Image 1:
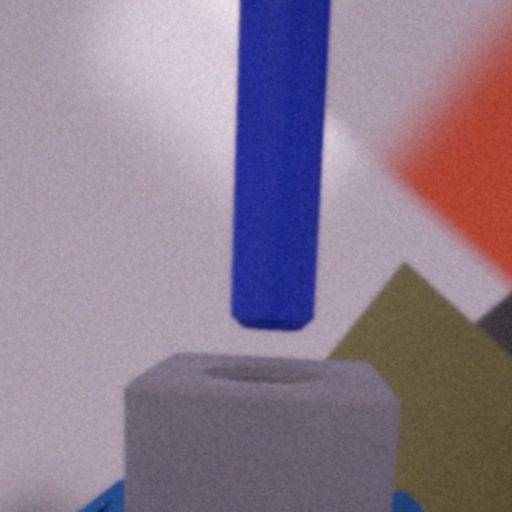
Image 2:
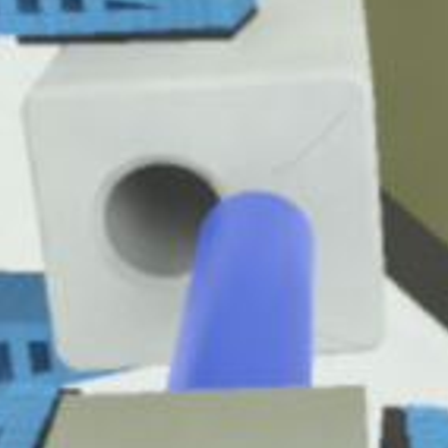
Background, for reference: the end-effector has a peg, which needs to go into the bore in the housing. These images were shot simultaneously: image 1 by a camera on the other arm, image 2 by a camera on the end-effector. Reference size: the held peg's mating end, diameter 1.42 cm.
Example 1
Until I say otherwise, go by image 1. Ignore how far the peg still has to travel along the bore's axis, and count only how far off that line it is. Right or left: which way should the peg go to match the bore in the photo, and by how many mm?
Left, 1.2 mm
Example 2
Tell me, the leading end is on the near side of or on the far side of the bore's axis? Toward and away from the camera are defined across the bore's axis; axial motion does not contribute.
Far side
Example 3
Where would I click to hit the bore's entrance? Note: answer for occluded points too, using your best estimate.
(262, 374)
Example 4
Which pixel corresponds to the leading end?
(271, 328)
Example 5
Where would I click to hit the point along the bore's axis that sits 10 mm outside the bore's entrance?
(265, 308)
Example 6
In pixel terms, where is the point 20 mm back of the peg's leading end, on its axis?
(276, 203)
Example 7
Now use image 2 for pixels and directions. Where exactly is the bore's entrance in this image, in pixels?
(163, 224)
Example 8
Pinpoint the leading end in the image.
(257, 240)
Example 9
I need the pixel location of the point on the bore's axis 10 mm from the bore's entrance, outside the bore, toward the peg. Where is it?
(155, 252)
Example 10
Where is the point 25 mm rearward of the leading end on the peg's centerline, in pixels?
(248, 319)
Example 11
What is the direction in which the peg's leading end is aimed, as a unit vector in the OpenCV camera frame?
[-0.03, -0.39, 0.92]
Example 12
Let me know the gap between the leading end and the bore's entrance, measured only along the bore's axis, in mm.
6.1
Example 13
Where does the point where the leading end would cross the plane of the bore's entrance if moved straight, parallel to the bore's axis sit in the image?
(259, 224)
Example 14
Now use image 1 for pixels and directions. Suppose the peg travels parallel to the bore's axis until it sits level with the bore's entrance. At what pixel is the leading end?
(270, 365)
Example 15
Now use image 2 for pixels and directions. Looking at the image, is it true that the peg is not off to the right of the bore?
No
